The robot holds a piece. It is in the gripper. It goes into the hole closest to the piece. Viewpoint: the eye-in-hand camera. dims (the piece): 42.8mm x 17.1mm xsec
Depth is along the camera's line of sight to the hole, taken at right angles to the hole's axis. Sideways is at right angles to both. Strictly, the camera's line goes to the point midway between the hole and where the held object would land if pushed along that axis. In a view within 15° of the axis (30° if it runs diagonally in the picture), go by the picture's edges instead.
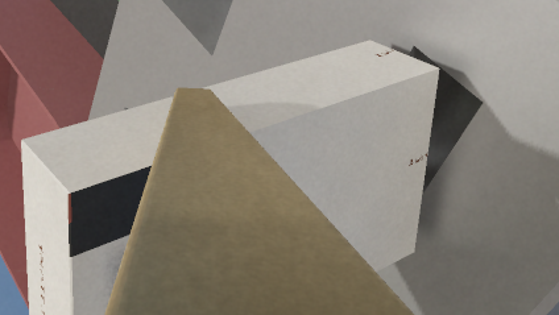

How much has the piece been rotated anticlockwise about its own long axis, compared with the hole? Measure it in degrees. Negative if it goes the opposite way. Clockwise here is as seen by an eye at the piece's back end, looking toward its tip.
20

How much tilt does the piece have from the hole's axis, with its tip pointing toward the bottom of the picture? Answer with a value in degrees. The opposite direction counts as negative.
-1

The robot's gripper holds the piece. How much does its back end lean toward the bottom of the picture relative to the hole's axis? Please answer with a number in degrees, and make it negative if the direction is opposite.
1

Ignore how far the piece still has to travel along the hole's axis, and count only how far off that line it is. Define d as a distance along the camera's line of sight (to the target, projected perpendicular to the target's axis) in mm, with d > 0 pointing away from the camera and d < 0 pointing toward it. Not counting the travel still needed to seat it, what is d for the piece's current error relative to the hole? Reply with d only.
-1.5

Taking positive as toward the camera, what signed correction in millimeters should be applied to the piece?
-1.5 mm

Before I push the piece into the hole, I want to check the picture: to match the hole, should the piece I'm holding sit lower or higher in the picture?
lower

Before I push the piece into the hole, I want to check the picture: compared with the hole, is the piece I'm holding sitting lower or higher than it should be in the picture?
higher

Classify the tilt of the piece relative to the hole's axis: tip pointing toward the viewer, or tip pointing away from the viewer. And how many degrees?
2° toward

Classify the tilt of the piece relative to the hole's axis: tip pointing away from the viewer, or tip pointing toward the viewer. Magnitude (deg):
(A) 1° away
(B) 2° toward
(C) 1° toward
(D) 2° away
B

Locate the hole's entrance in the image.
(402,146)

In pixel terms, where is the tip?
(392,145)

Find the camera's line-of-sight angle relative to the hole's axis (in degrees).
42

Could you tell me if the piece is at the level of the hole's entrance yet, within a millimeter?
No

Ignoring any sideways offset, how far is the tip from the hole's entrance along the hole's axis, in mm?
4.1 mm

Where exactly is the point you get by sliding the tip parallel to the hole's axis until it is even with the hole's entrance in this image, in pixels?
(405,140)
